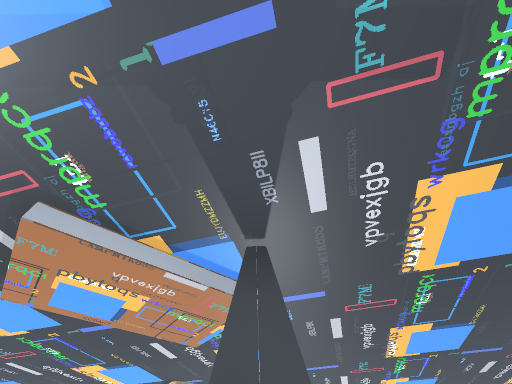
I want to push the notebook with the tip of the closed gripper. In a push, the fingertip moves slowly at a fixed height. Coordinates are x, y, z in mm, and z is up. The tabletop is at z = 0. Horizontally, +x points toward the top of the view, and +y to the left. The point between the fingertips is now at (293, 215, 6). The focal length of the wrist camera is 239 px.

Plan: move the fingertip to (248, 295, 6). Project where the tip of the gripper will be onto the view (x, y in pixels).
(137, 293)

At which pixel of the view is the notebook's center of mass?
(139, 294)

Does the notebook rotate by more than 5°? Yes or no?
No
